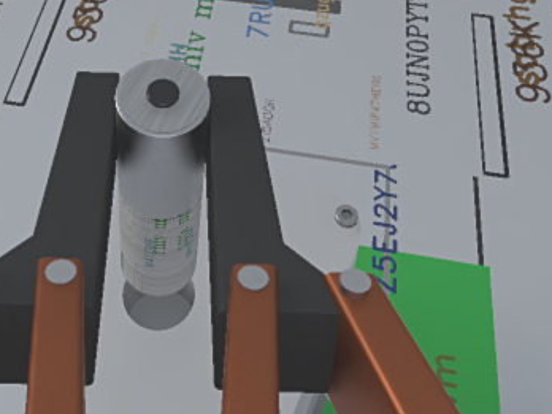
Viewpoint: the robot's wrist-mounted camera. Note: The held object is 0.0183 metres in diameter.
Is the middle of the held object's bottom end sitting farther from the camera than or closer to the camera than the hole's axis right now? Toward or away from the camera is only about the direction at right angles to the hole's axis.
closer
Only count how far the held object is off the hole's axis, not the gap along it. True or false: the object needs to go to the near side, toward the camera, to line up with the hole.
False
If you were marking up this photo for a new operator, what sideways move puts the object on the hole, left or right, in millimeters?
Left, 1 mm
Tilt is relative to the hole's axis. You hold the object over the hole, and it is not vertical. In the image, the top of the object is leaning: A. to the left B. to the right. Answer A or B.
B
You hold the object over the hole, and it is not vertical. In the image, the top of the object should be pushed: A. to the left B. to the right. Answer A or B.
A
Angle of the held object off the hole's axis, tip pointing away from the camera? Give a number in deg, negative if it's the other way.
0
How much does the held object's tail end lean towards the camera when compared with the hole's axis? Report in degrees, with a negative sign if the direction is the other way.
0
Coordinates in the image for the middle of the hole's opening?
[158, 293]
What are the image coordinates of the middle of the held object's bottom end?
[158, 259]
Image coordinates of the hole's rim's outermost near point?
[162, 330]
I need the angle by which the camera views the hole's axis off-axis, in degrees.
25°
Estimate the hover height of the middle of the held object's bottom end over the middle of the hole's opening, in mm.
22 mm
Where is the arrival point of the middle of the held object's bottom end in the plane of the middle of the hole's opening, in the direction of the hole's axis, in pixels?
[162, 301]
